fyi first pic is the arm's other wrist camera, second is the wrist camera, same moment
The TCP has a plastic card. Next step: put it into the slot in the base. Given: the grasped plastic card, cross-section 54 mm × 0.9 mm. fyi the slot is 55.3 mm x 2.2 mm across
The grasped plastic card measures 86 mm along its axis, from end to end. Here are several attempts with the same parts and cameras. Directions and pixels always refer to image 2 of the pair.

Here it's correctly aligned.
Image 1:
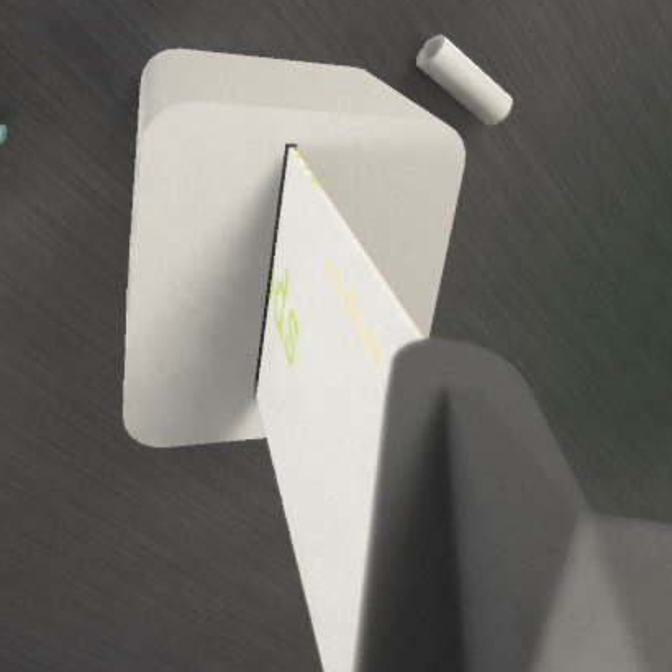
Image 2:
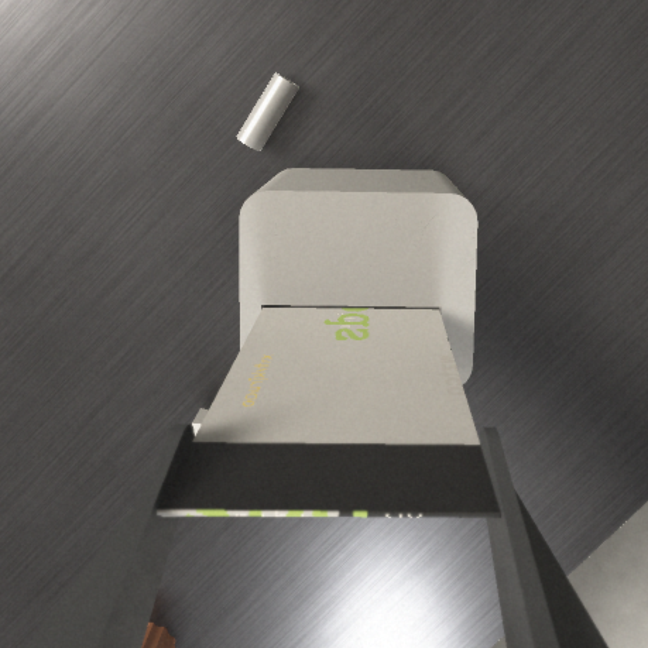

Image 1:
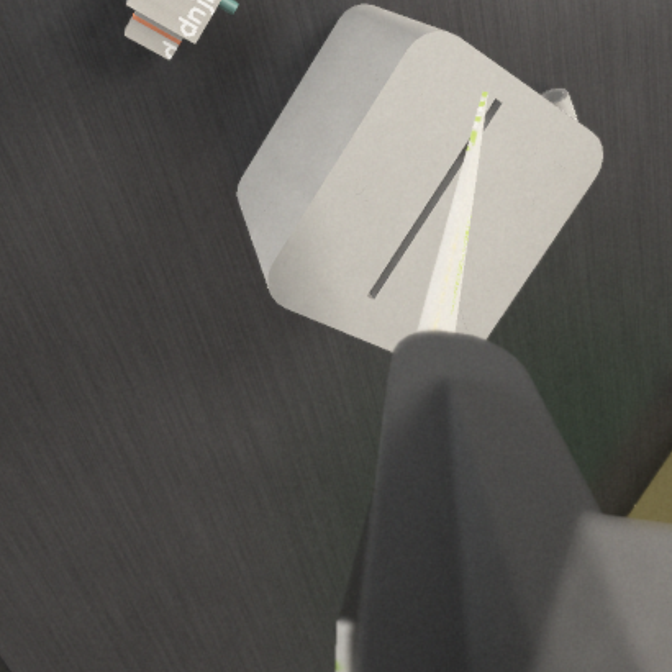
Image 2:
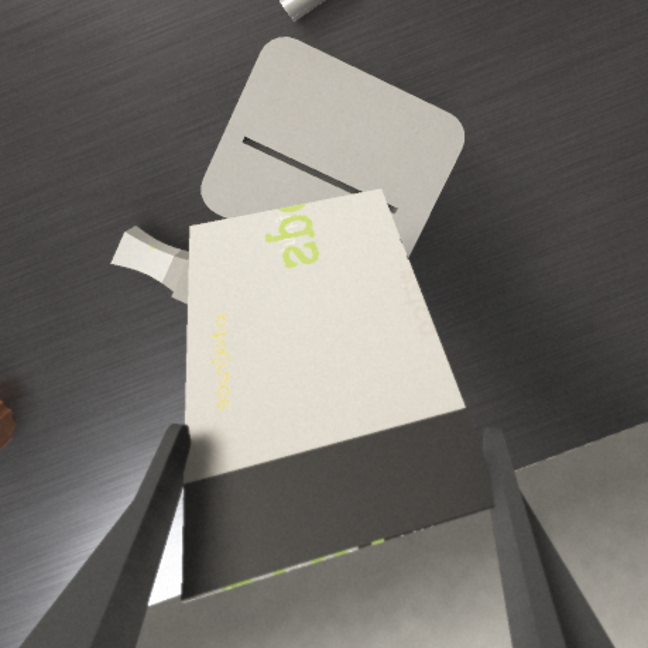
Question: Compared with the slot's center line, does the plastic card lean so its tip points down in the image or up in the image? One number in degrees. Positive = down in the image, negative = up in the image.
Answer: -30
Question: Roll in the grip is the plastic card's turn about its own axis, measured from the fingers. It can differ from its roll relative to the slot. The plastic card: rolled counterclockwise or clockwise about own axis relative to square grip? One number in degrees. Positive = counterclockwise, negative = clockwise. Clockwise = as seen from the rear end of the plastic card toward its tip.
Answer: 4
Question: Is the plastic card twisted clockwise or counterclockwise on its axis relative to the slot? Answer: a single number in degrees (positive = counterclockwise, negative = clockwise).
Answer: 32
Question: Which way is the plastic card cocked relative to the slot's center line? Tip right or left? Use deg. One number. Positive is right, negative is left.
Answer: -14
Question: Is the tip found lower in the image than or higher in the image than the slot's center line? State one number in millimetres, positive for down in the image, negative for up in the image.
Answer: 5.3
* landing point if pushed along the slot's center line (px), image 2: (300, 191)
